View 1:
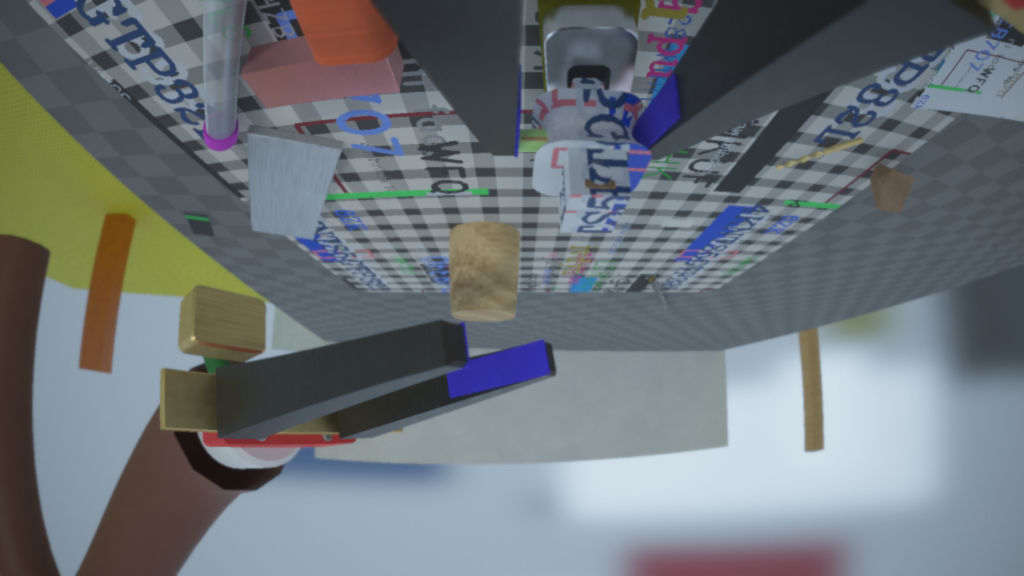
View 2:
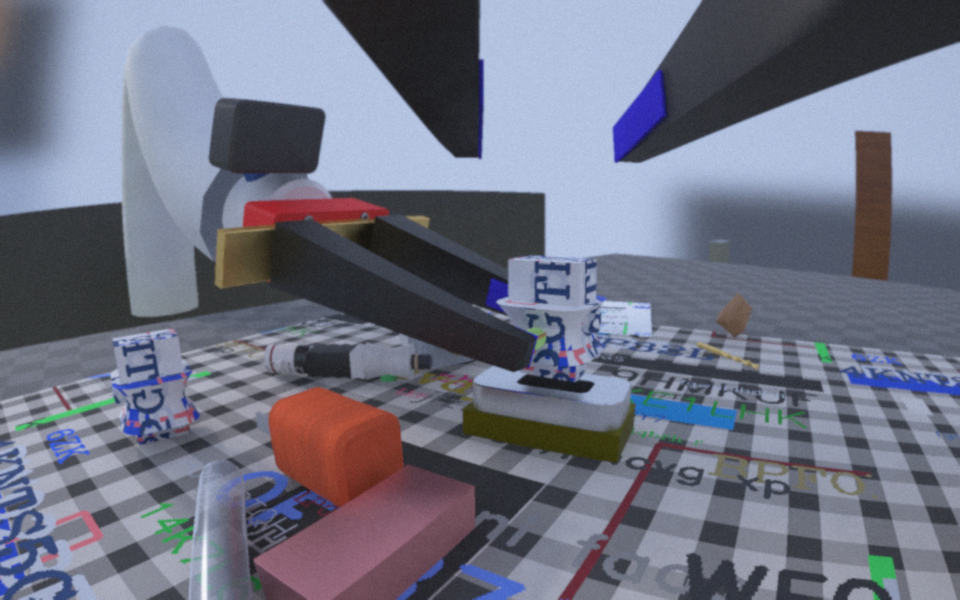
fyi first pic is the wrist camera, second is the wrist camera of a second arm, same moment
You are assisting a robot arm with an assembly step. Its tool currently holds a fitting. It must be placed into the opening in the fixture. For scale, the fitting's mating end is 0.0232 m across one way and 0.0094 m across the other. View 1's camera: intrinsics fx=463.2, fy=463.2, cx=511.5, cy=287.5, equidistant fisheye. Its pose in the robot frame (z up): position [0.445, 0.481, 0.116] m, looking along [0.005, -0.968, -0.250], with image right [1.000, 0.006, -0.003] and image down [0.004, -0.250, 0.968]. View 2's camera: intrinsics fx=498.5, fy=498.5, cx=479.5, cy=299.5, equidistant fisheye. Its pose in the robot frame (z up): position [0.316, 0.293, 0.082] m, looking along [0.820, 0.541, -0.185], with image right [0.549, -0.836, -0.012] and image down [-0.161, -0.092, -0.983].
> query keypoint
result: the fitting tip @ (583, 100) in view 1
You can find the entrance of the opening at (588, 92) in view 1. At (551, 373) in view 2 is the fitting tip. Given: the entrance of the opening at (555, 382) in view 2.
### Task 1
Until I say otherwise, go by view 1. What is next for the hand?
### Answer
Twist the fitting 6° anticlockwise, as seen from its rear end. Move the fitting 2 mm to the right and 1 mm further from the camera. Then push it straight in.

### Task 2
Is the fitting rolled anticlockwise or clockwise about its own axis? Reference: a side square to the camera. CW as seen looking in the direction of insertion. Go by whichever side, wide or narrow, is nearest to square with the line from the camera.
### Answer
Clockwise

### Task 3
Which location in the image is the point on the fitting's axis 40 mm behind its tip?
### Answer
(592, 214)

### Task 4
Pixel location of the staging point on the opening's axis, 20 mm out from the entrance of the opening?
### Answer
(592, 143)

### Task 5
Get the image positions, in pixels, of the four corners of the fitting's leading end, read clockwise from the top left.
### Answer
(573, 77), (603, 79), (591, 120), (565, 119)

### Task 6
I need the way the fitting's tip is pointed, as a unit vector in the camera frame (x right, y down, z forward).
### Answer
[0.00, -0.97, 0.26]

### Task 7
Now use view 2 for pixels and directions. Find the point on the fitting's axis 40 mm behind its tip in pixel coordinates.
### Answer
(553, 260)

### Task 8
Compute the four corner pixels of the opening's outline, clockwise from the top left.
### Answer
(515, 383), (528, 373), (595, 382), (586, 393)

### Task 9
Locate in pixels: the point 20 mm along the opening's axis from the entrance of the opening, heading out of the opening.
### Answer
(557, 328)

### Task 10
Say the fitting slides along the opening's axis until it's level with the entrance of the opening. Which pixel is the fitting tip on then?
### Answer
(551, 384)

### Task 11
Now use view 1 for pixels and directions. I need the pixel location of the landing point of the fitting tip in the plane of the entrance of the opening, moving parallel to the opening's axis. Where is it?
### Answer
(582, 90)

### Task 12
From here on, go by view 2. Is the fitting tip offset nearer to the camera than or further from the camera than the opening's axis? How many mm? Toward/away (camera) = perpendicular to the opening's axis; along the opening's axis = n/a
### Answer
Nearer, 1 mm

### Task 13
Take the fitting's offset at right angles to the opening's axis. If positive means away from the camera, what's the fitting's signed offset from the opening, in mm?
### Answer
-1 mm
